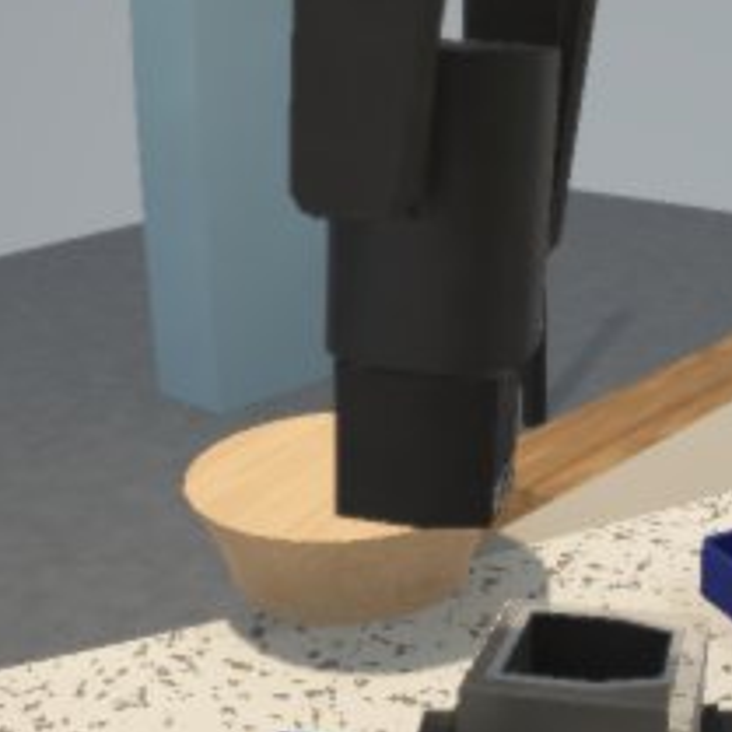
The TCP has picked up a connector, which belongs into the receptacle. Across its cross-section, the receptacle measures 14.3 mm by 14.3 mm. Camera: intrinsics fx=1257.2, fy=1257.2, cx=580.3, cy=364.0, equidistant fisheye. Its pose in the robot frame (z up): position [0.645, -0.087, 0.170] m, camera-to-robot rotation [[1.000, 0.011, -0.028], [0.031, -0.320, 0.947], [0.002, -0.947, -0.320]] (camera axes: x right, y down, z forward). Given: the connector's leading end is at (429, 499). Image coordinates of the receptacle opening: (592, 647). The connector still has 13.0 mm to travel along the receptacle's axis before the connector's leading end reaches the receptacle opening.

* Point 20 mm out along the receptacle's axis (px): (598, 441)
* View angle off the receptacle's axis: 65°
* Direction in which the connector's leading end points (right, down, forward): [-0.07, 0.96, 0.29]
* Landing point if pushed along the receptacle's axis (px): (431, 627)
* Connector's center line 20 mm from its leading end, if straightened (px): (428, 284)

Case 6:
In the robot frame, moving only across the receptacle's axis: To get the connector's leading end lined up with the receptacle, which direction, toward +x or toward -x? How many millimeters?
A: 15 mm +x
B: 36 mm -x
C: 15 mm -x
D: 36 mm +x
A

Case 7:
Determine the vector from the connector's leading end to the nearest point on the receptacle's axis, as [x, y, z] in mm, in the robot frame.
[15.5, -3.0, 0.0]

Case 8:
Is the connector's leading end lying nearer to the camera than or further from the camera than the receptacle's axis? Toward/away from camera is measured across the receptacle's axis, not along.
Further

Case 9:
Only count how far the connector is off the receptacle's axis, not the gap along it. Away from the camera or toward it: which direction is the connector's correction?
Toward the camera.

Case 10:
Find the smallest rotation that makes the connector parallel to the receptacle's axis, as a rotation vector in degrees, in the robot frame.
[-4, -3, 0]

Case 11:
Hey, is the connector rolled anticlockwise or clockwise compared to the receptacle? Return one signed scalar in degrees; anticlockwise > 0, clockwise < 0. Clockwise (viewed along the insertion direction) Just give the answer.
1

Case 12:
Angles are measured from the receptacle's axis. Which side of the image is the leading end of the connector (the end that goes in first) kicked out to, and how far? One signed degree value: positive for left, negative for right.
3°

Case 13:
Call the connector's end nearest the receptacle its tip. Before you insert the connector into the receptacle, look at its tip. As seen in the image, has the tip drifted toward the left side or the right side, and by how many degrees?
The left side, 3 degrees

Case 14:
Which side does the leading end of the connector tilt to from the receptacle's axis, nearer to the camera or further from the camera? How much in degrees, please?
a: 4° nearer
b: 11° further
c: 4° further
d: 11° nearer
c

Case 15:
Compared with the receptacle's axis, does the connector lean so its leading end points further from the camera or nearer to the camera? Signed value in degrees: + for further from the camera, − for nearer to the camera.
4
